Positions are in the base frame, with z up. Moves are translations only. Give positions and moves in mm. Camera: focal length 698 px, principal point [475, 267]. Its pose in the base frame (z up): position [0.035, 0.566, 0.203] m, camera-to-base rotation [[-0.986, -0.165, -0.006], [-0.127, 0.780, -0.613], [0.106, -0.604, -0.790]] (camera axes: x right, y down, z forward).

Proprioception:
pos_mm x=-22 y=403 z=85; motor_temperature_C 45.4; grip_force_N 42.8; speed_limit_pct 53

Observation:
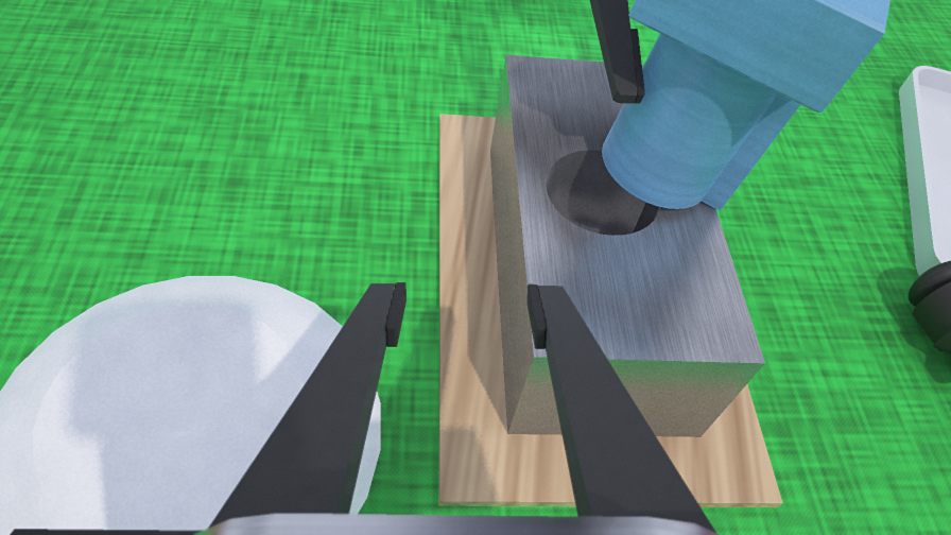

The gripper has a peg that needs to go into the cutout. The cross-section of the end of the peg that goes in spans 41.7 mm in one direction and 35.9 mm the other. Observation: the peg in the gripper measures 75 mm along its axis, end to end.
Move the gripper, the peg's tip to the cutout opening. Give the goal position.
x=-6 y=414 z=82
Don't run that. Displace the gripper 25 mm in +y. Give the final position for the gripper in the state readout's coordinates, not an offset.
x=-22 y=428 z=85
